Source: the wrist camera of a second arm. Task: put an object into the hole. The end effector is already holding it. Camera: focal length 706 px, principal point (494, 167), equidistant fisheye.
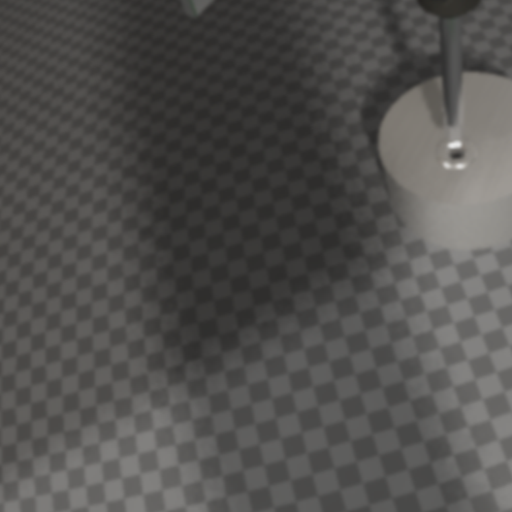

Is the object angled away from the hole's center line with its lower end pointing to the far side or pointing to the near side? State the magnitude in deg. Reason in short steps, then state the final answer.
Lower end at (454, 135)
50 mm back along its center line: (451, 47)
If it were straight, that would be at (445, 49)
The difference has a component of 1.6 px to the far side
At about 1.69 px/mm, that's 1.6 / 1.69 = 0.9 mm
Its back end leans asin(0.9 / 50) = 1° that way, so its lower end points to the near side
=> Near side, 1 deg
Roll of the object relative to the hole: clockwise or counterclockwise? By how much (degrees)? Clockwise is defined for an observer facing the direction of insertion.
Can't tell exactly from this view: probably between 16 deg clockwise and 18 deg counterclockwise. I'd look again from closer, or from another side.
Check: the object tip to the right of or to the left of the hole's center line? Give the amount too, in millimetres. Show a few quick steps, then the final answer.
Lower end at (454, 135), hole at (456, 151)
Gap along the axis ≈ 12.0 mm
Pushed straight in, it lands at (456, 153)
Its miss has a component of 0.1 px right
Scale that way ≈ 2.23 px/mm
Offset = 0.1 / 2.23 = 0.0 mm
=> 0.0 mm
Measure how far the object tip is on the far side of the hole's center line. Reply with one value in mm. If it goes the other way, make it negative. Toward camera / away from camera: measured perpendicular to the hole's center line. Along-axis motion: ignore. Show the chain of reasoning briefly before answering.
Lower end at (454, 135), hole at (456, 151)
Gap along the axis ≈ 12.0 mm
Pushed straight in, it lands at (456, 153)
Its miss has a component of 2.4 px to the near side
Scale that way ≈ 1.69 px/mm
Offset = 2.4 / 1.69 = 1.4 mm
=> -1.4
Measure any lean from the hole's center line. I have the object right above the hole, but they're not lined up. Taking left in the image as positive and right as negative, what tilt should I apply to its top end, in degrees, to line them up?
2°
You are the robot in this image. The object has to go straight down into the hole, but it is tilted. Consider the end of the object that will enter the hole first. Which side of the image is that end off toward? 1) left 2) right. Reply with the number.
1
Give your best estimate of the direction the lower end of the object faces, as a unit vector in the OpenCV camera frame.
[-0.01, 0.65, 0.76]
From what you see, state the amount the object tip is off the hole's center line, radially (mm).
1.4 mm
